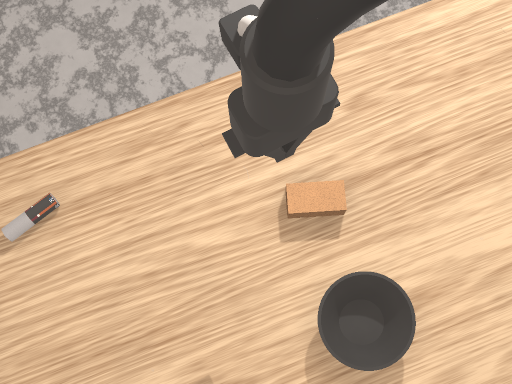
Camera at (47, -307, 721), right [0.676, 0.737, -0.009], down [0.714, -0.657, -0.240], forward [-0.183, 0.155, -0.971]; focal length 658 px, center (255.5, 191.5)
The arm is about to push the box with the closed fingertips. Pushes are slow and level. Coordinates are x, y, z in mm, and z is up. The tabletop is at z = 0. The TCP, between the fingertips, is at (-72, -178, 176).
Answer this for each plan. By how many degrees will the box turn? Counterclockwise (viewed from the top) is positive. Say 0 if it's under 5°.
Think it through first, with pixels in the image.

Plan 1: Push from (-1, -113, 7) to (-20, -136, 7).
Center of mass: (315, 199)
Path: (360, 200) to (334, 202)
Looking along the push, its line passes 3 mm left of the center of mass.
That leaves almost no lever to turn it.
Answer: 0
